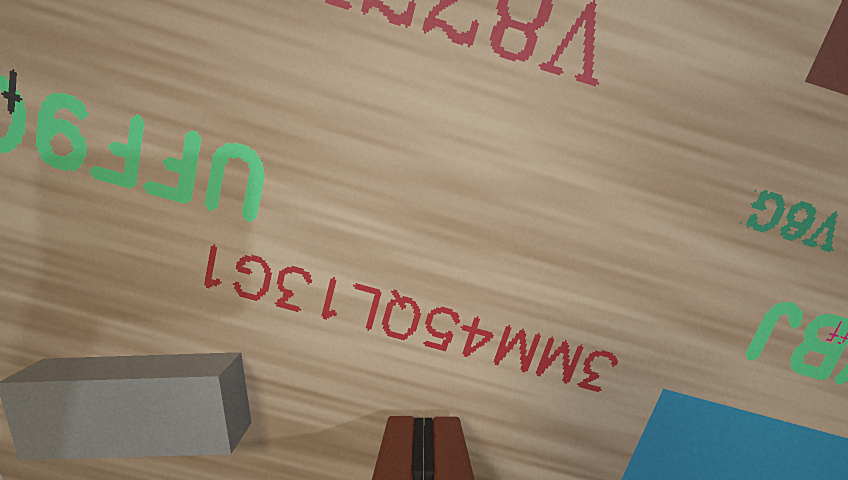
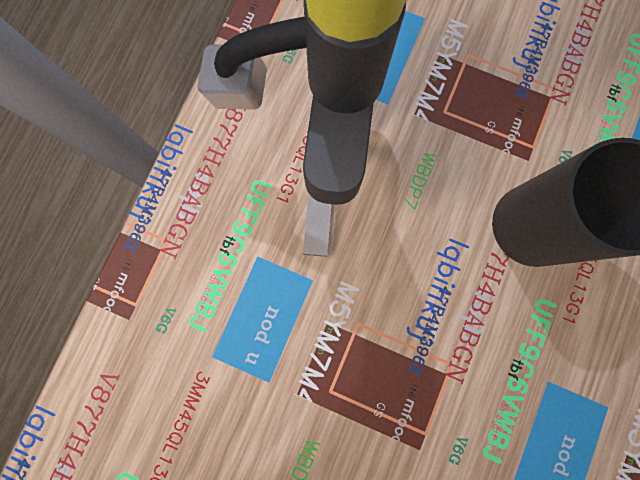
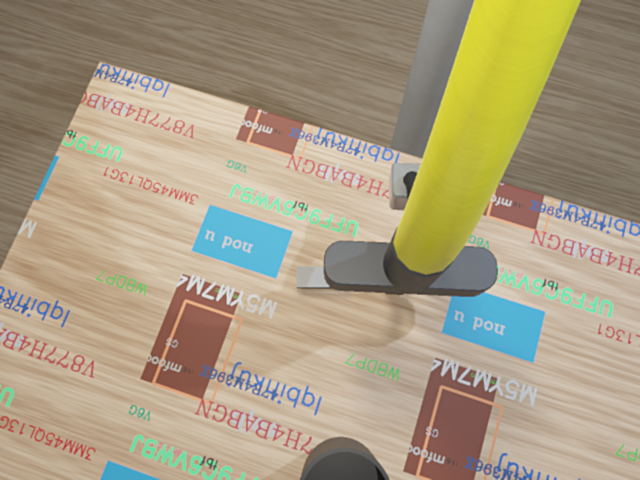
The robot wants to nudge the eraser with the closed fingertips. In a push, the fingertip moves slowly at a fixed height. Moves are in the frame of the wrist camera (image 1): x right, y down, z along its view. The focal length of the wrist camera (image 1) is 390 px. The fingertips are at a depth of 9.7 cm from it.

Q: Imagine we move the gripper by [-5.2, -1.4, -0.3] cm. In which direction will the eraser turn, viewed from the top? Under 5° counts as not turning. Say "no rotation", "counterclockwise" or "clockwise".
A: counterclockwise

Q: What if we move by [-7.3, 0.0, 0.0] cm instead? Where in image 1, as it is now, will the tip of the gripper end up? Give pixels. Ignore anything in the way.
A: [129, 433]
